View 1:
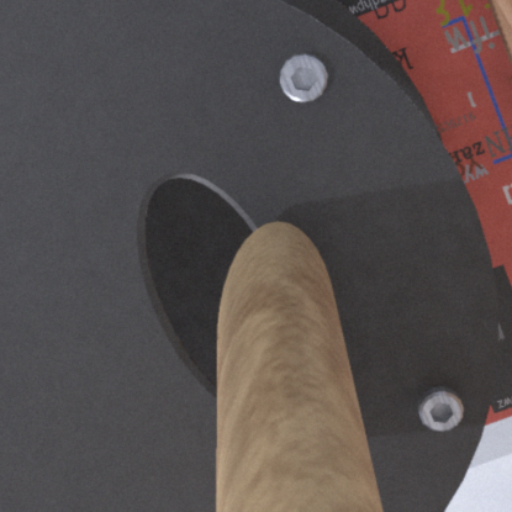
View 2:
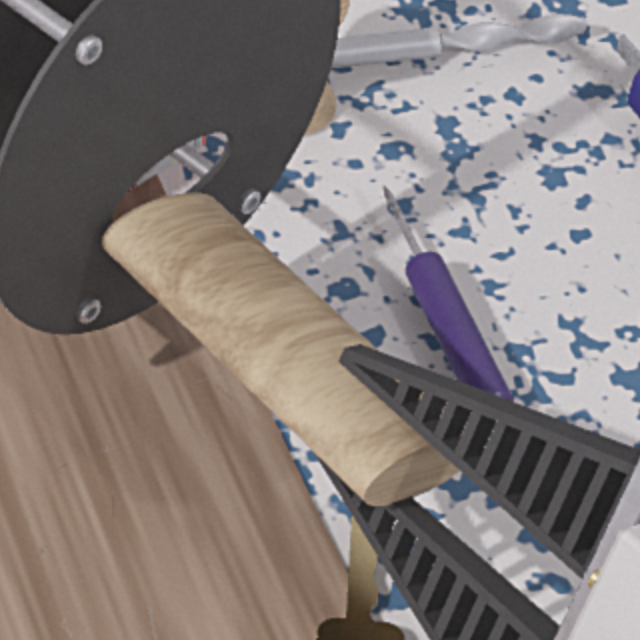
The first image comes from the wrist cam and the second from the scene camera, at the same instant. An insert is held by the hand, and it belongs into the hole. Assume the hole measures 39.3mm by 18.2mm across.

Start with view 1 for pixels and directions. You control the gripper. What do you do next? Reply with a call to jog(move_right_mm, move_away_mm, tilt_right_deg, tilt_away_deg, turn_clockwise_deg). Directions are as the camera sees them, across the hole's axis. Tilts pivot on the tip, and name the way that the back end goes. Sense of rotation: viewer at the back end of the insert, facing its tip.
jog(-9.2, -4.3, -5, -3, -22)
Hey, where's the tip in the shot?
(278, 345)
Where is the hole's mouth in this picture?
(221, 298)
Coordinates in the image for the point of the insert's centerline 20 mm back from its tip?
(286, 420)
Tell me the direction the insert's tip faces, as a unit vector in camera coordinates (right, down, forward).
[-0.08, -0.30, 0.95]
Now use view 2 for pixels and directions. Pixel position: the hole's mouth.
(173, 181)
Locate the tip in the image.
(161, 224)
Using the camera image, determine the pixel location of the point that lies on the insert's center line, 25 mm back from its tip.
(227, 286)
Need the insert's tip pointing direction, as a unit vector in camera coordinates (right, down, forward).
[-0.63, -0.59, 0.50]
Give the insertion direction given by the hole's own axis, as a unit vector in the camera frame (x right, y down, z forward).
[-0.69, -0.52, 0.50]
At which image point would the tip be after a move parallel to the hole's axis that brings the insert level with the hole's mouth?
(148, 214)
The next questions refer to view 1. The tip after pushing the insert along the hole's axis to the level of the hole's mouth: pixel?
(278, 332)
